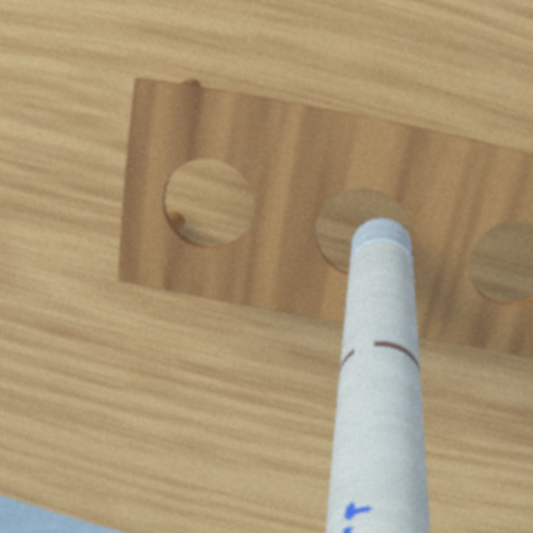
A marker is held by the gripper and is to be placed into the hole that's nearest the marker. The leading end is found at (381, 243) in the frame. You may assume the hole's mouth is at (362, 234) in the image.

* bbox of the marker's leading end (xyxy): [357, 221, 405, 264]
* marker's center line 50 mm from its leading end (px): (379, 401)
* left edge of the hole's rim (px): (315, 232)
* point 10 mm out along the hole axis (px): (361, 252)
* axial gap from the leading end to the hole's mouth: 3.2 mm
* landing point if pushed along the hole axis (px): (381, 237)

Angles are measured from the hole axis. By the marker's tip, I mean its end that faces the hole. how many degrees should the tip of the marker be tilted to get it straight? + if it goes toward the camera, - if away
-5.0°

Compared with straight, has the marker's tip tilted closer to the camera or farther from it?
Closer to the camera.

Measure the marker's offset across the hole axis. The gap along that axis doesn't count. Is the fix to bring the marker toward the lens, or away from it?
Toward the lens, 0.7 mm.
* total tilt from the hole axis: 5.0°
